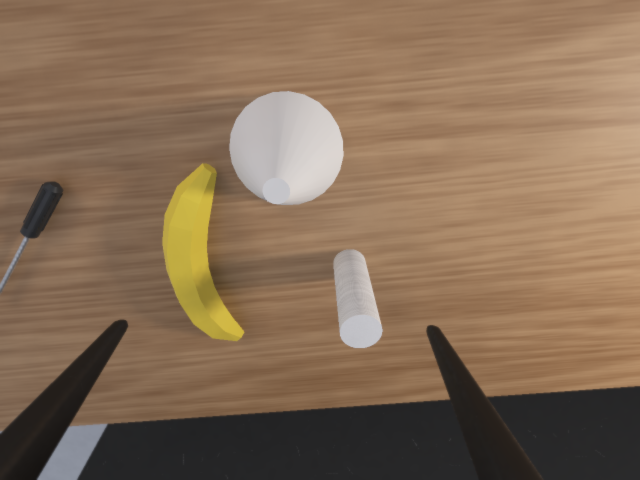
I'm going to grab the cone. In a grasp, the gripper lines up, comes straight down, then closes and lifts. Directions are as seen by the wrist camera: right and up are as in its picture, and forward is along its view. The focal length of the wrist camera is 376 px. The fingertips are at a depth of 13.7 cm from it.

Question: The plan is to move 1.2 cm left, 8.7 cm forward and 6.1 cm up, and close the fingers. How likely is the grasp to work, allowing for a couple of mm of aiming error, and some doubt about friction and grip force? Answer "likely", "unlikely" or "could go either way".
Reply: could go either way
